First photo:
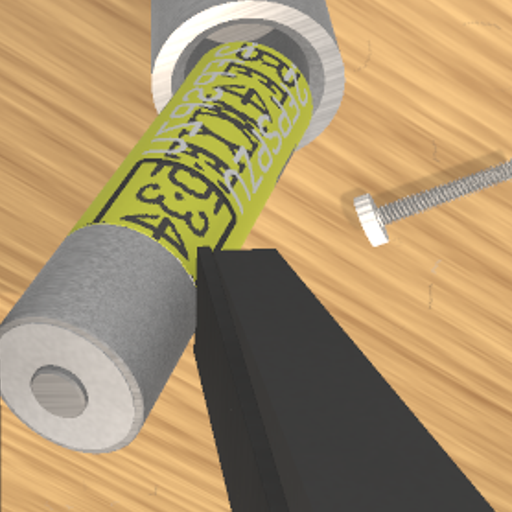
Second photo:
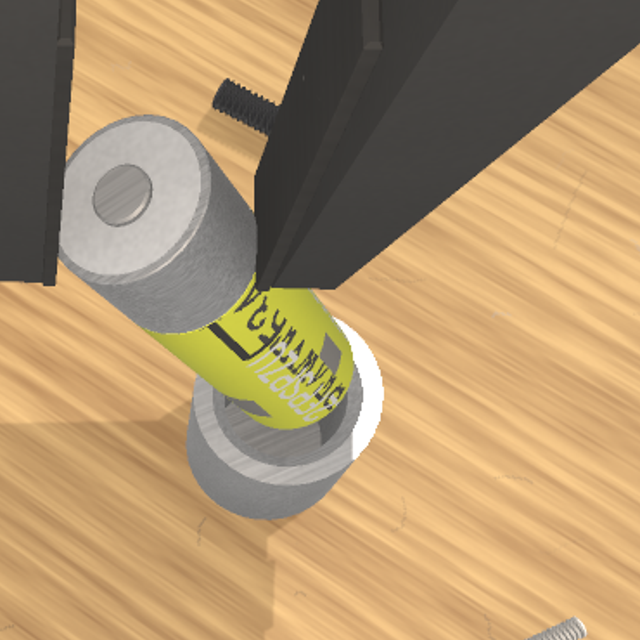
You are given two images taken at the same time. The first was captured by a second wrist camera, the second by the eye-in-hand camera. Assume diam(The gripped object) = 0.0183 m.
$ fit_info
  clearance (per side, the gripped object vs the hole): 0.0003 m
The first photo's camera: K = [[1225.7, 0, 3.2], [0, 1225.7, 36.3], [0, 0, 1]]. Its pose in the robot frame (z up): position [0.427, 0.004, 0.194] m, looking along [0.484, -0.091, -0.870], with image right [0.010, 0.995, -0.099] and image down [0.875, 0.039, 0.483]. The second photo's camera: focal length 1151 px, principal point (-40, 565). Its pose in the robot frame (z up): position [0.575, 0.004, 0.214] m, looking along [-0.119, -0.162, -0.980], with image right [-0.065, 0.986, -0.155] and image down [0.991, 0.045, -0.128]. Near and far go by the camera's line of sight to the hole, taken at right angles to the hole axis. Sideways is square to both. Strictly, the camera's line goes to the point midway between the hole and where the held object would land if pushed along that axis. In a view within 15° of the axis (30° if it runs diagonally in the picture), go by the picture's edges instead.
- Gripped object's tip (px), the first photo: (251, 96)
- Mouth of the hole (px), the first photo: (247, 84)
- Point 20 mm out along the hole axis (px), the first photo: (258, 159)
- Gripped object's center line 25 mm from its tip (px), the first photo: (192, 186)
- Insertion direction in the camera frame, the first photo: [0.10, -0.48, 0.87]
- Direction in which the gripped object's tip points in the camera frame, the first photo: [0.46, -0.44, 0.77]
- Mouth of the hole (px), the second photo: (287, 394)
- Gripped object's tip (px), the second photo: (292, 370)
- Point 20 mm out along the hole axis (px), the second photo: (304, 355)
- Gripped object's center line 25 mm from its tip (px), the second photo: (242, 319)
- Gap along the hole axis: 6.5 mm
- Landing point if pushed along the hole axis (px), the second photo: (287, 382)
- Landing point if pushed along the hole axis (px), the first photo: (248, 73)
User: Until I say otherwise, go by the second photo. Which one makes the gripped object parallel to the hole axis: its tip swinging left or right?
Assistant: Left
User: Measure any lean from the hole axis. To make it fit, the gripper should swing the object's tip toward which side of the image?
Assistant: Left
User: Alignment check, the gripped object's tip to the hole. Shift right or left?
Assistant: Right
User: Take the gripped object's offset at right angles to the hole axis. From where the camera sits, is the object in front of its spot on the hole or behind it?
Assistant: behind
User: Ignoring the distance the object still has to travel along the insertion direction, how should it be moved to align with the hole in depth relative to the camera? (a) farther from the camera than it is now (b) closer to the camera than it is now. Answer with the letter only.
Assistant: b
